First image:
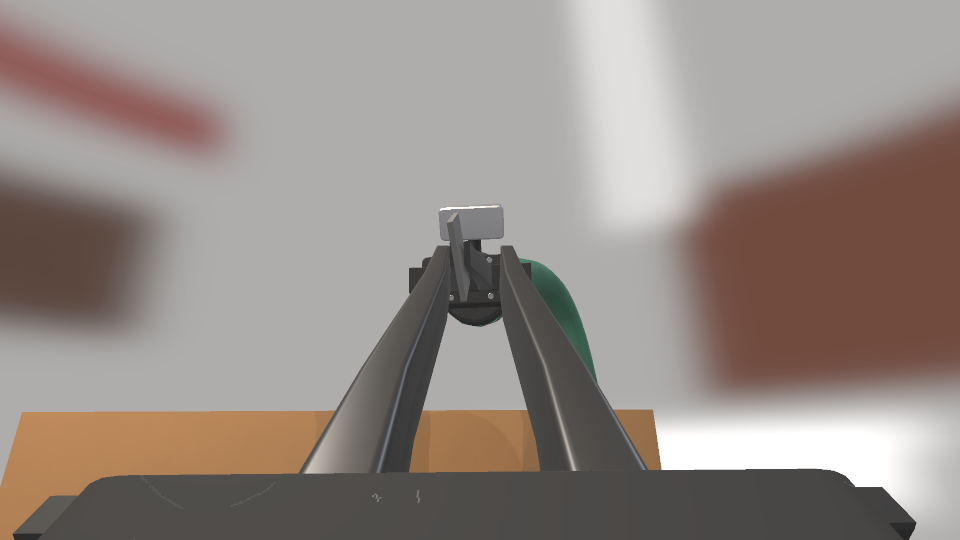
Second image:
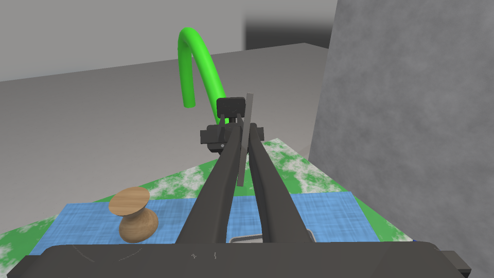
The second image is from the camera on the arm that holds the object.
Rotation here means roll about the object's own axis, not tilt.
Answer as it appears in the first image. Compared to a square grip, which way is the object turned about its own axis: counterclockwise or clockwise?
Counterclockwise

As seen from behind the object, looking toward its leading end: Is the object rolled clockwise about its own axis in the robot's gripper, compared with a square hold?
Yes

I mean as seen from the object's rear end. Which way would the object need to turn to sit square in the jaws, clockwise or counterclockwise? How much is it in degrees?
Counterclockwise, 6 degrees
